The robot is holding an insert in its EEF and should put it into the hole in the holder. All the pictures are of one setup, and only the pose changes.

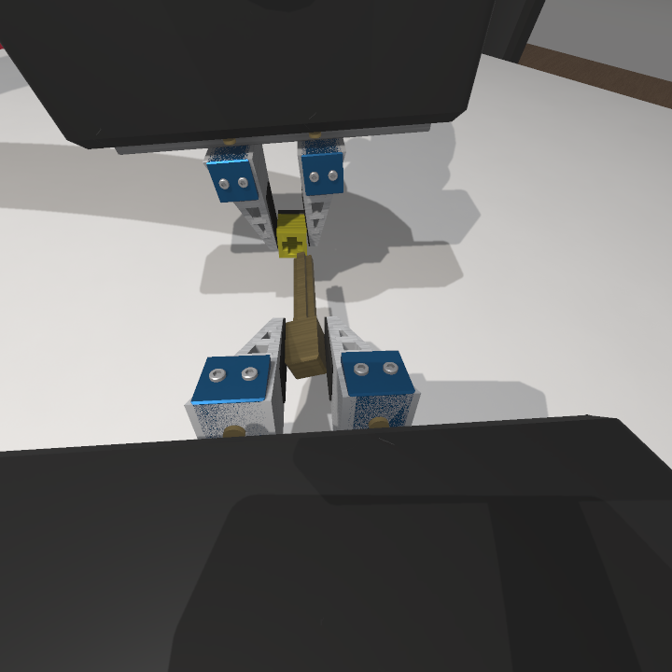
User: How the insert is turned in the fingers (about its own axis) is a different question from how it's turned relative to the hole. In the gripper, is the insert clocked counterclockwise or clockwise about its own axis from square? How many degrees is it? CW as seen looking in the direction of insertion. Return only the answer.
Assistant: Counterclockwise, 17°
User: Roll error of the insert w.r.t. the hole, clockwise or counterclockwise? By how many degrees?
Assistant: Counterclockwise, 17°
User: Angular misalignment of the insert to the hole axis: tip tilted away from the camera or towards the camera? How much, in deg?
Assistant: 0°

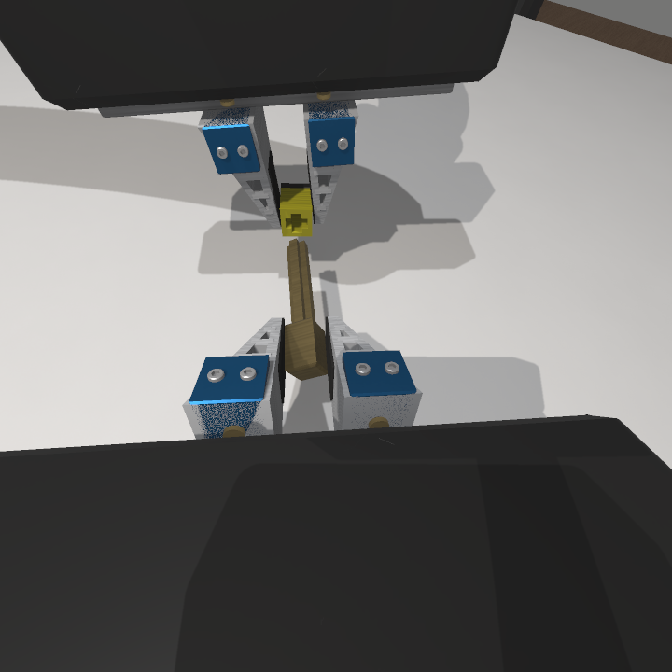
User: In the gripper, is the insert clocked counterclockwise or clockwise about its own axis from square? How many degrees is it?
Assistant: Counterclockwise, 24°
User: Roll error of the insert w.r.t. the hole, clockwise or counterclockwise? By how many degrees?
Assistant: Counterclockwise, 24°
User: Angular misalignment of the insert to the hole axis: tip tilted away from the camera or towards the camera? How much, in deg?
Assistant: Towards, 6°

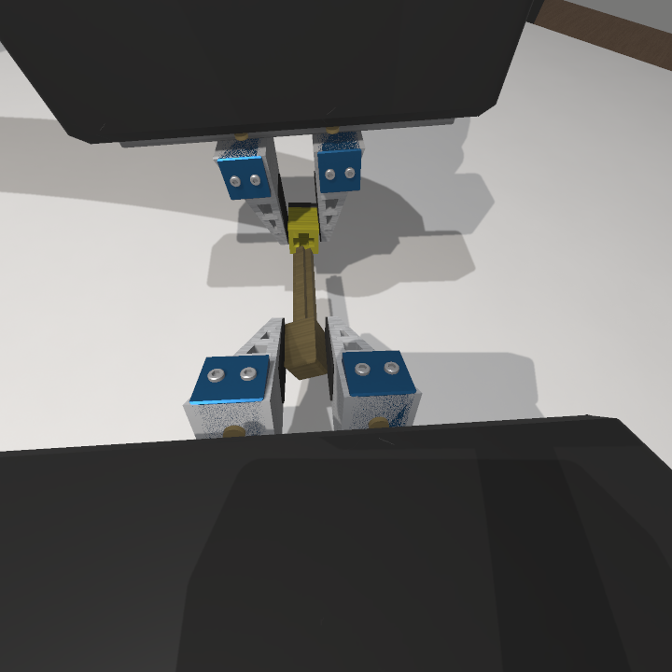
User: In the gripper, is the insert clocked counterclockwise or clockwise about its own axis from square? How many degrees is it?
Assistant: Counterclockwise, 23°
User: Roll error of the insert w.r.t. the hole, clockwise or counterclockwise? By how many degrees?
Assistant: Counterclockwise, 23°
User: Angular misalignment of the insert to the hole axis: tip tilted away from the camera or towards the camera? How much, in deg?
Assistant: 0°

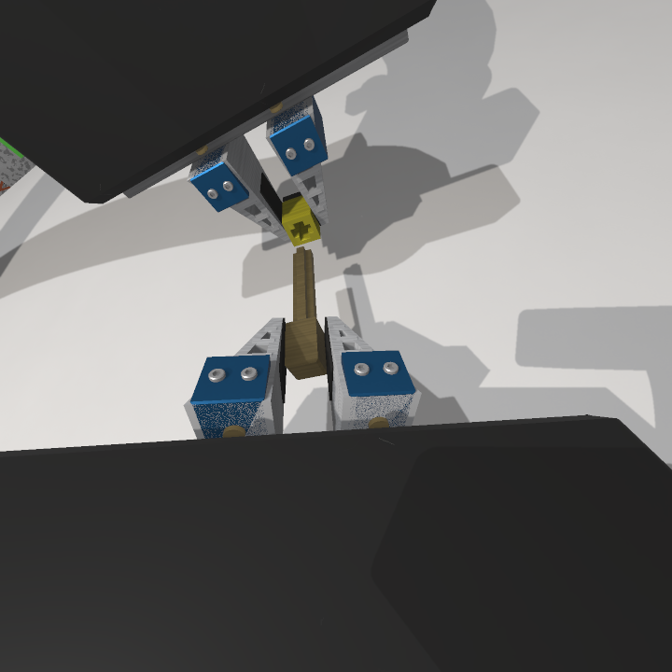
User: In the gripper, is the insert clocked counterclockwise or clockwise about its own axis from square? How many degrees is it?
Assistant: Counterclockwise, 18°
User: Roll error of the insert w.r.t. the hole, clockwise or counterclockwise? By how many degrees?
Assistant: Clockwise, 3°
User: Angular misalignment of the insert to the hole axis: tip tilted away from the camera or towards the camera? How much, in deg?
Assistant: 0°

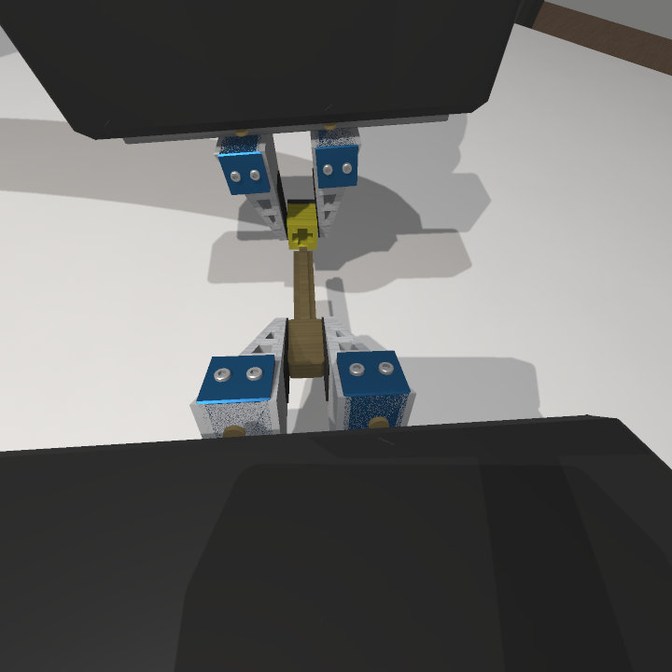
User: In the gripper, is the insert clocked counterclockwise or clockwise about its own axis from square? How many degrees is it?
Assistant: 0°
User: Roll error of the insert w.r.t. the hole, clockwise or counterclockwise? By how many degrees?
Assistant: 0°
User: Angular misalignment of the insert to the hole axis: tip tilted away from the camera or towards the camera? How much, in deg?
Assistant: 0°

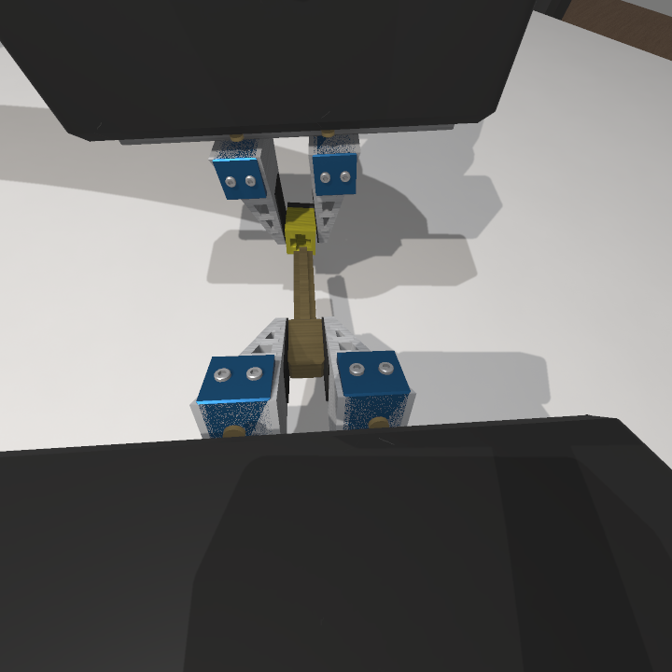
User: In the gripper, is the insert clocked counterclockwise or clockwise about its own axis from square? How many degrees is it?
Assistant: 0°
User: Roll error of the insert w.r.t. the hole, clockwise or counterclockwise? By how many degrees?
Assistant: 0°
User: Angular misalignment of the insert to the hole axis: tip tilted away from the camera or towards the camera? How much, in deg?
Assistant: Away, 2°

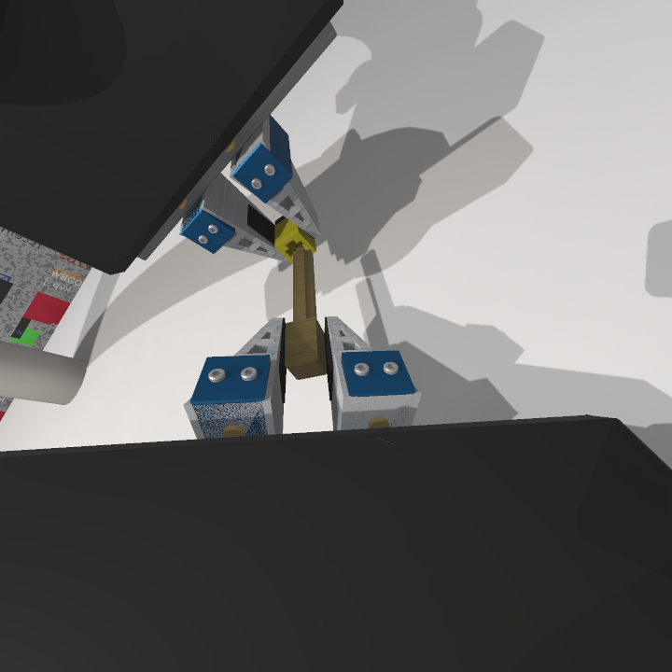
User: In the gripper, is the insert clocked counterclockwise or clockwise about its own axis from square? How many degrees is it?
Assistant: Counterclockwise, 18°
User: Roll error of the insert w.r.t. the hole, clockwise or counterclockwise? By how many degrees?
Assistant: Clockwise, 19°
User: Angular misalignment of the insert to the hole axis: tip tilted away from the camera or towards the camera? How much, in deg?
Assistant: Towards, 1°

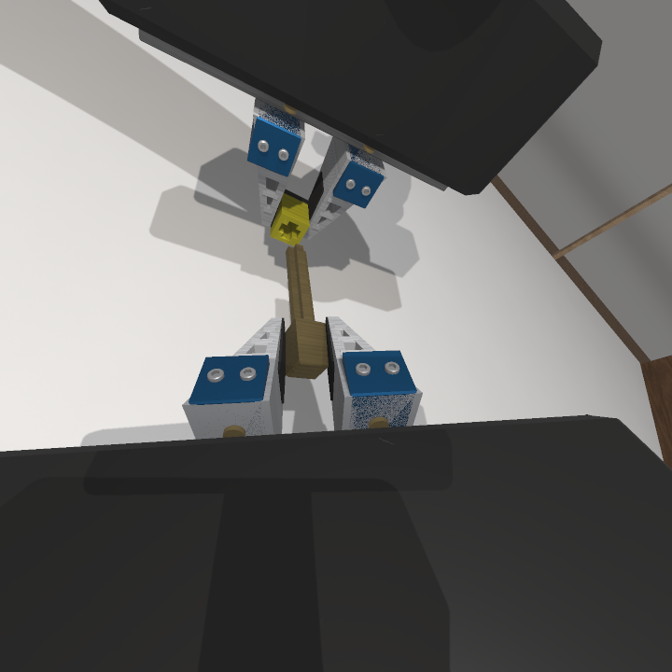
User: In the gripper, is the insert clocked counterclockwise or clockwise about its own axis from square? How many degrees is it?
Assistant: Clockwise, 25°
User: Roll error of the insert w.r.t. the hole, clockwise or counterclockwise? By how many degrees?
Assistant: Counterclockwise, 3°
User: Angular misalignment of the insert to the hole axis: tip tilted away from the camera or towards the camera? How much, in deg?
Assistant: Towards, 2°
